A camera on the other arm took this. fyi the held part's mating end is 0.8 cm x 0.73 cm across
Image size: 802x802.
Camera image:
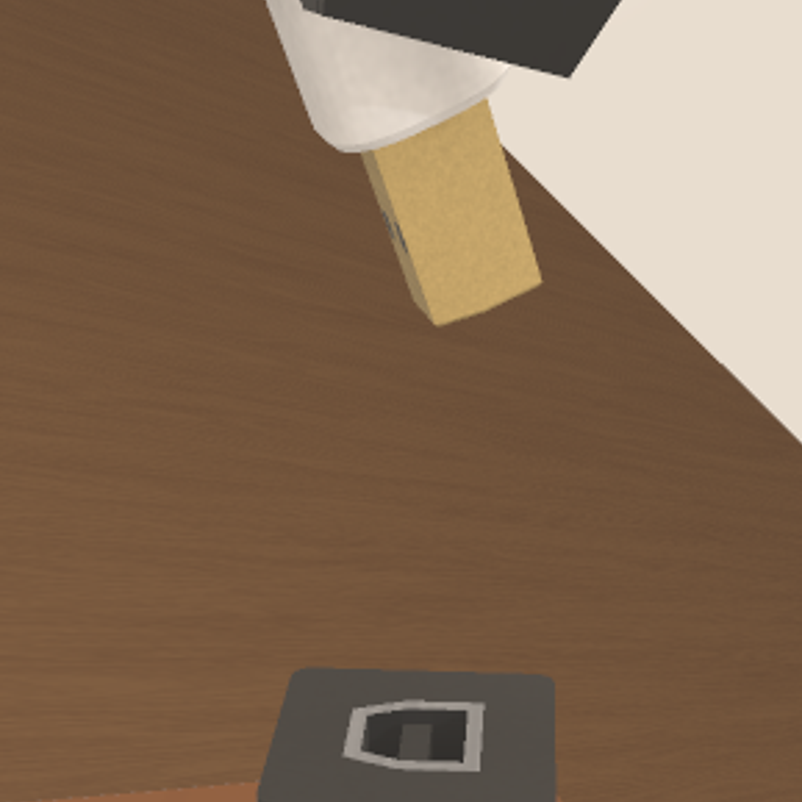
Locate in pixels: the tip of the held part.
[474, 292]
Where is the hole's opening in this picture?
[414, 734]
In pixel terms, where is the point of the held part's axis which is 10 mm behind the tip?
[423, 136]
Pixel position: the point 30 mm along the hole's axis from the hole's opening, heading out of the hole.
[411, 310]
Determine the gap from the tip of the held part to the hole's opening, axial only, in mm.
29.8
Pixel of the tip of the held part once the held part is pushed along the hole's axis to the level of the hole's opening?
[468, 699]
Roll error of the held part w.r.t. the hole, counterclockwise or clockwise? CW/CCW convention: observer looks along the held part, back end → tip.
counterclockwise
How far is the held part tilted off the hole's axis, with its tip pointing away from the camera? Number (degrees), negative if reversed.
+8
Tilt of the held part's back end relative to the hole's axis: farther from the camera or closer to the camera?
closer
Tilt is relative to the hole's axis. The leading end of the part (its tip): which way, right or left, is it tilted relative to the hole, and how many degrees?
Right, 20°
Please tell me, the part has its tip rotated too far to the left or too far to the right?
Too far to the right.
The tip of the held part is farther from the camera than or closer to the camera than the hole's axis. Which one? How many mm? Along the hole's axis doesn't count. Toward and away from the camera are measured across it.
5.8 mm farther
